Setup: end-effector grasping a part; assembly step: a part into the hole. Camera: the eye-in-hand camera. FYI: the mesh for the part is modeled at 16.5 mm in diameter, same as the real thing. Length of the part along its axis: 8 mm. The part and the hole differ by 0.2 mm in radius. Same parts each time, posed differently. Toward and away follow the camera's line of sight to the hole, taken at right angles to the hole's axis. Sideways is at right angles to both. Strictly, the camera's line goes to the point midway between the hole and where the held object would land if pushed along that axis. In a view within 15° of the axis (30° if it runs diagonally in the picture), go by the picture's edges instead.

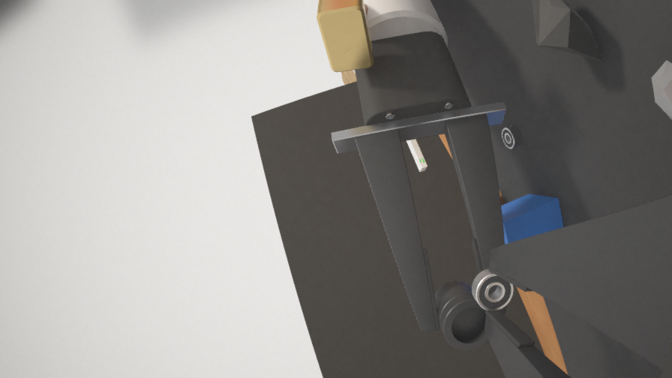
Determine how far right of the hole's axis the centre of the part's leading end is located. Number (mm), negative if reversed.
+7.4

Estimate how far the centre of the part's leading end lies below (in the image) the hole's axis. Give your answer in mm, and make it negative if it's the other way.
-17.5

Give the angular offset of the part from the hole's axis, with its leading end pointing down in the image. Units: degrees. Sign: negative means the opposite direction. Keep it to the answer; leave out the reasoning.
-2.2

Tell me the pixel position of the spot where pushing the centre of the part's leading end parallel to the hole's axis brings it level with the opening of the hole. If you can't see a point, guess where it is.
(489, 286)

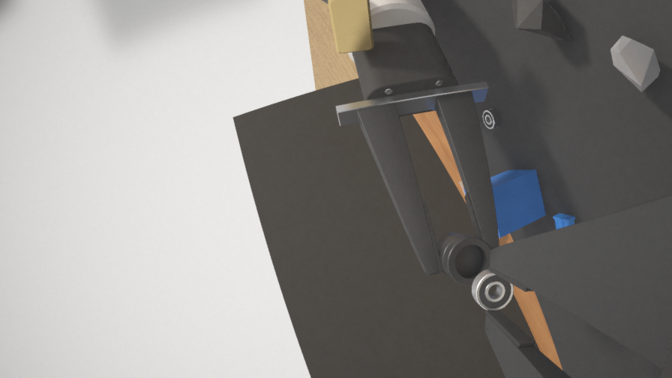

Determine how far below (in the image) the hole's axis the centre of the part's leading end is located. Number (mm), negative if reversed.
+6.7

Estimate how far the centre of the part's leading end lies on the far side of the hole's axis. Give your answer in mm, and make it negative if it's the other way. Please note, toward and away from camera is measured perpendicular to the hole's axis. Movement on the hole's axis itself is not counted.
+4.1

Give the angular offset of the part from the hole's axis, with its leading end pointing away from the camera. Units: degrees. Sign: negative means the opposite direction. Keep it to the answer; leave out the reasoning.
+4.0

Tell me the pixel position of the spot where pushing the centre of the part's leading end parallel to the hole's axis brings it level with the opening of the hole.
(471, 277)

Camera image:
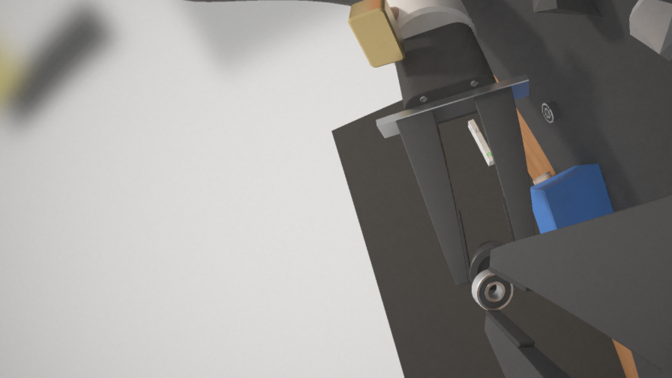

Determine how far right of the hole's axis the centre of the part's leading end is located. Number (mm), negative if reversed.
-2.6

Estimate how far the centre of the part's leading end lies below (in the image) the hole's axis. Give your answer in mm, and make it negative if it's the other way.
+4.4

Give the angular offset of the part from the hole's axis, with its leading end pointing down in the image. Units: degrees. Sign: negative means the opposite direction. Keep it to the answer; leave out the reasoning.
-0.5

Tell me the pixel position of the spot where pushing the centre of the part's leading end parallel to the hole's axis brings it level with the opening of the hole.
(489, 281)

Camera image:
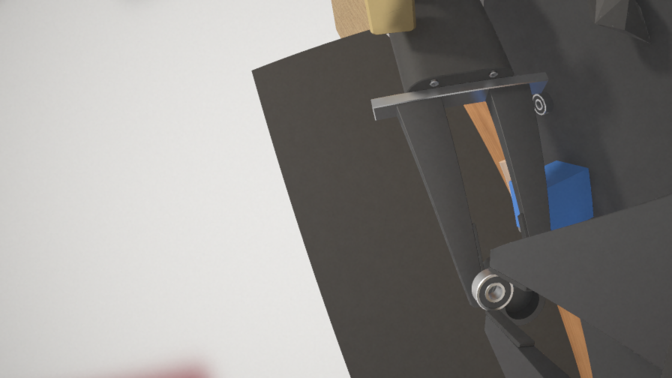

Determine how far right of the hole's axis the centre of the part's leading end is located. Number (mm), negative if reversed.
-6.5

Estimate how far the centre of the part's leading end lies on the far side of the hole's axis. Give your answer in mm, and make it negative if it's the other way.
-18.5

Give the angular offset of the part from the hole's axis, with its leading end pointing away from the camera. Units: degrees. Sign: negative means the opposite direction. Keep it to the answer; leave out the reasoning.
+2.5

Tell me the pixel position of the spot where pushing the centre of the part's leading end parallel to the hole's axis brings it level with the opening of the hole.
(489, 285)

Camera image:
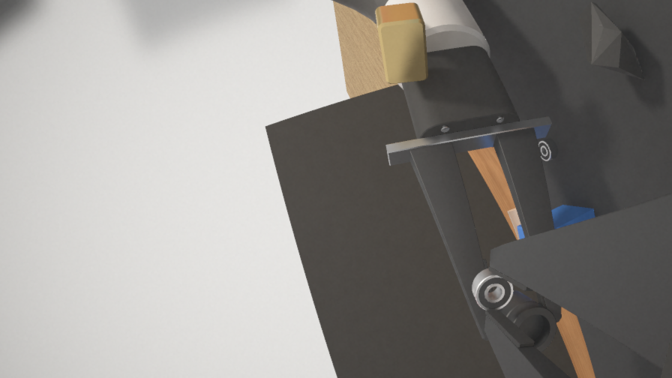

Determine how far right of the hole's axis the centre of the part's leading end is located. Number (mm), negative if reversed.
-23.6

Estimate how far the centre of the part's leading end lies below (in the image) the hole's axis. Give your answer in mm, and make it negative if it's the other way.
-23.5

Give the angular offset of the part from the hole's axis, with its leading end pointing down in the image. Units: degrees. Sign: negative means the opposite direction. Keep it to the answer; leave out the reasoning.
-10.9

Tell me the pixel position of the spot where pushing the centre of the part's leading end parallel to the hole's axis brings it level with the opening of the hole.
(489, 285)

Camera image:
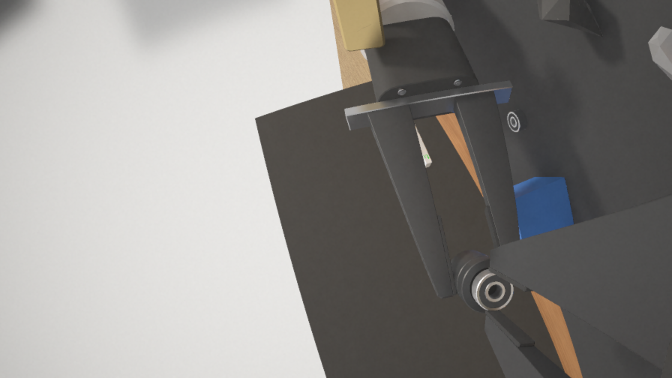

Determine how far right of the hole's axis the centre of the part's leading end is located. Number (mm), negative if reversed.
0.0

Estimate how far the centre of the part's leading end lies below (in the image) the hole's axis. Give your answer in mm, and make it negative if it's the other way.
0.0

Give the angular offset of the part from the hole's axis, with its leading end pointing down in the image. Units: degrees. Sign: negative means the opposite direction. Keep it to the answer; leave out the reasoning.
0.0

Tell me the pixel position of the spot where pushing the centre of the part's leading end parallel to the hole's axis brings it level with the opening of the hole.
(488, 286)

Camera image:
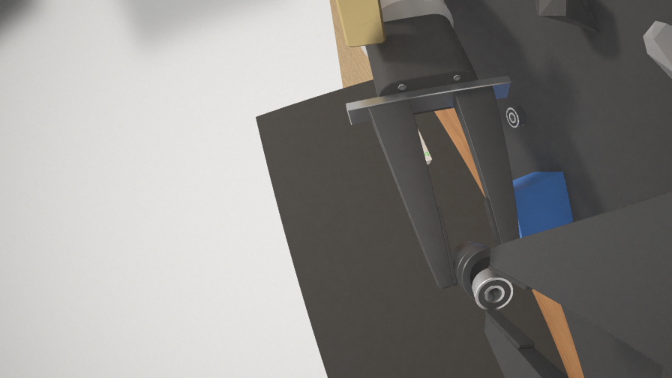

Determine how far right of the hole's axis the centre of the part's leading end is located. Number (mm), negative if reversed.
-0.3

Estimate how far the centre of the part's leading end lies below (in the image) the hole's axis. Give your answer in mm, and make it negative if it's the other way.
+2.6

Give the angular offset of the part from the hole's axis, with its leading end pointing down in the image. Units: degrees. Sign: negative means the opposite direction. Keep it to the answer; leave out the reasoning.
-20.0

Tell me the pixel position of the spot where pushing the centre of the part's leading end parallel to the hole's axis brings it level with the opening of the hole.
(487, 281)

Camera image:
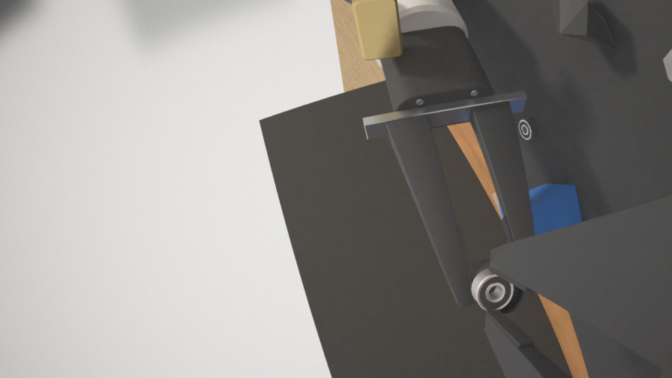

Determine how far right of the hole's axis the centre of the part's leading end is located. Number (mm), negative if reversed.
-10.8

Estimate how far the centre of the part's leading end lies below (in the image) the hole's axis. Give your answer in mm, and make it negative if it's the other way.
-5.8

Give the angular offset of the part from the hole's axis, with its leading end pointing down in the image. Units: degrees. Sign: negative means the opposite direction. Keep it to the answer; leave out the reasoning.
-6.5

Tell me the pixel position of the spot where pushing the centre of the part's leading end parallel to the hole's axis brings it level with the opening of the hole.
(486, 284)
